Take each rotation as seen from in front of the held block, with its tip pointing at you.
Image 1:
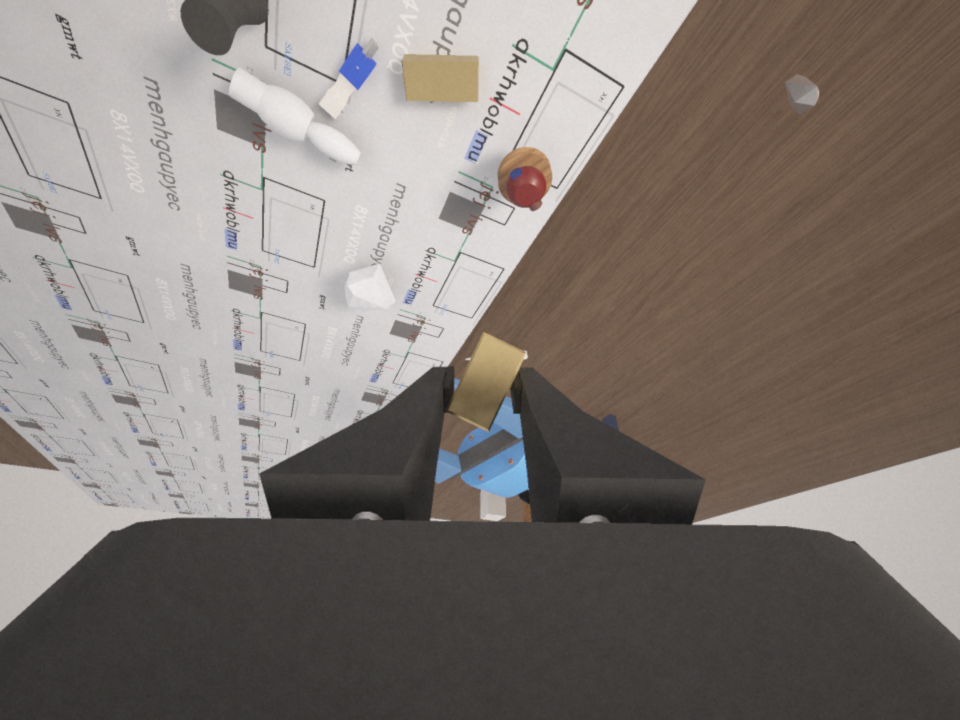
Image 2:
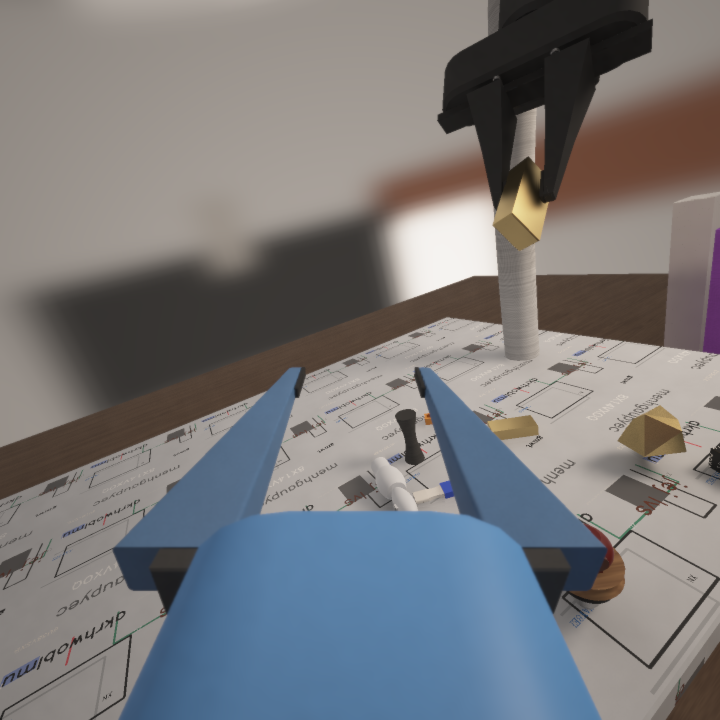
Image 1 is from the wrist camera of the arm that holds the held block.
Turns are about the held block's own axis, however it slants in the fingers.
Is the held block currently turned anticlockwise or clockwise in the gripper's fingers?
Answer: Anticlockwise
